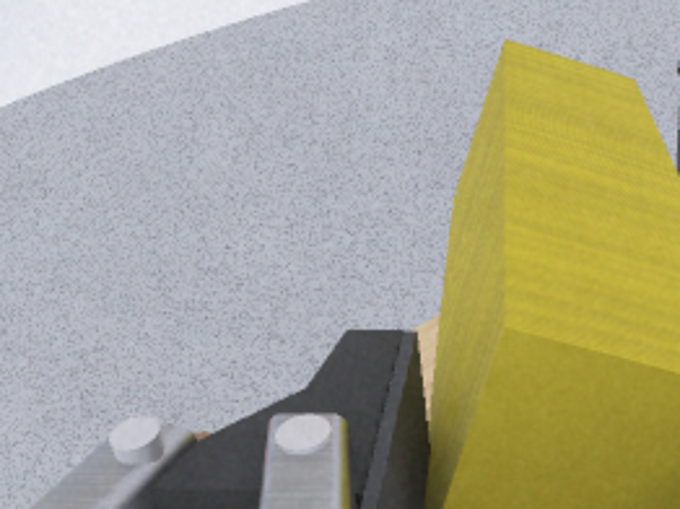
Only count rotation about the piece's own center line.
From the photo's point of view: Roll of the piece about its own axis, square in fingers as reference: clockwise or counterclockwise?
Clockwise

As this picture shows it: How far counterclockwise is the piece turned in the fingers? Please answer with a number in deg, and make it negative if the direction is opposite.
-19
